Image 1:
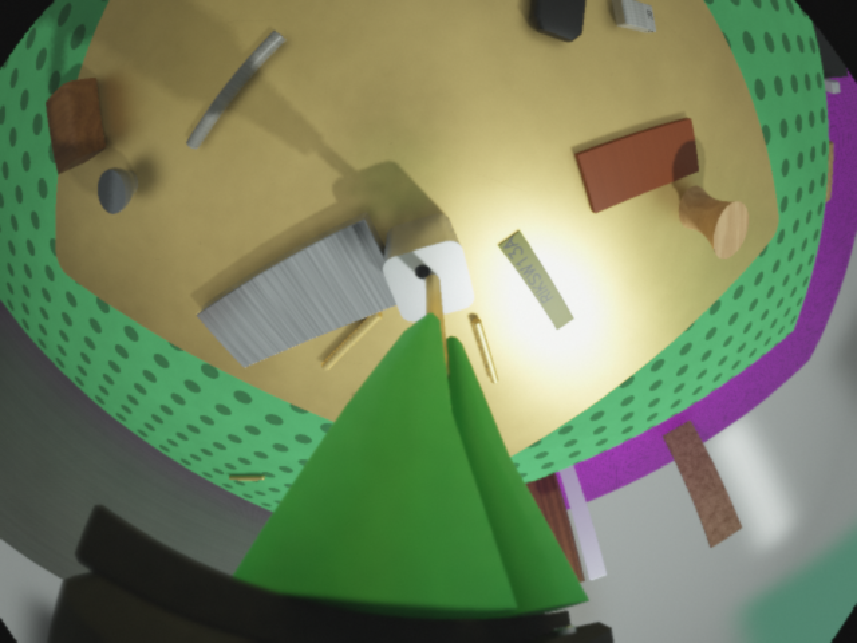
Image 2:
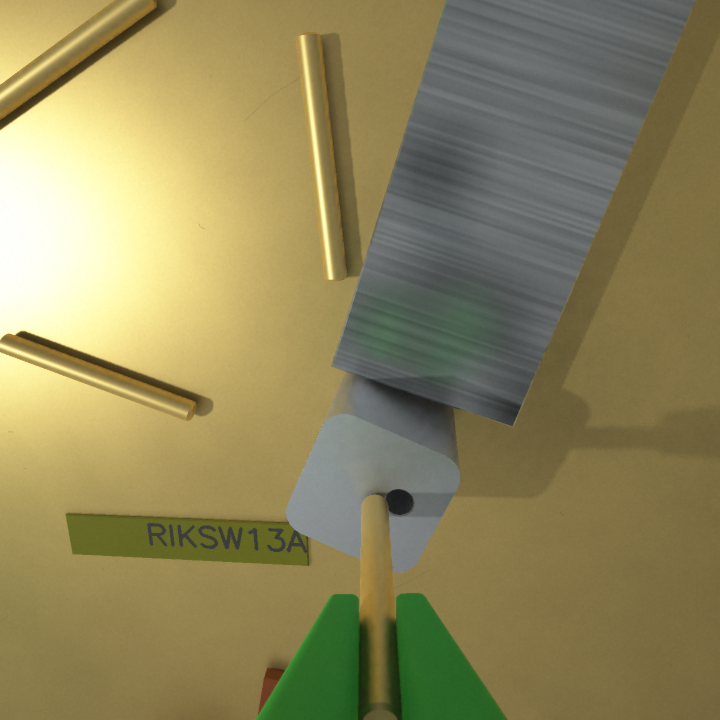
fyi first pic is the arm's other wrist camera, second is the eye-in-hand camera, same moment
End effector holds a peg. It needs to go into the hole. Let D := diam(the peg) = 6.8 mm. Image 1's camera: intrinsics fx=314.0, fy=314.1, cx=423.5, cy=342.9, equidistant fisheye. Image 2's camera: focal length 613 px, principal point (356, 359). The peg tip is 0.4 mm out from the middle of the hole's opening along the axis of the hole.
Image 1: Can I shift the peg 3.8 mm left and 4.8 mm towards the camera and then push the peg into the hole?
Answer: No. Swing the peg's tail end 3 degrees right and 5 degrees away from the camera, pivoting on its tip. Then make that move, and guide it straight in.
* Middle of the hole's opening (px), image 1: (423, 272)
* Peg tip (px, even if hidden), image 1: (432, 280)
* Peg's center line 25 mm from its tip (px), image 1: (434, 308)
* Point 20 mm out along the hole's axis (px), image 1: (426, 295)
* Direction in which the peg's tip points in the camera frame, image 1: [0.00, -0.60, 0.80]
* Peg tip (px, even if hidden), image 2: (374, 505)
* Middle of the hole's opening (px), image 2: (398, 503)
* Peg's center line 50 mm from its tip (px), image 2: (378, 652)
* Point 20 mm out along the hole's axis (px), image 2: (394, 549)
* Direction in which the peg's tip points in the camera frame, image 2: [0.02, -0.28, 0.96]
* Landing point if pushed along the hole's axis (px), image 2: (374, 504)
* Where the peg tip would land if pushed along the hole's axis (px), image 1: (432, 280)
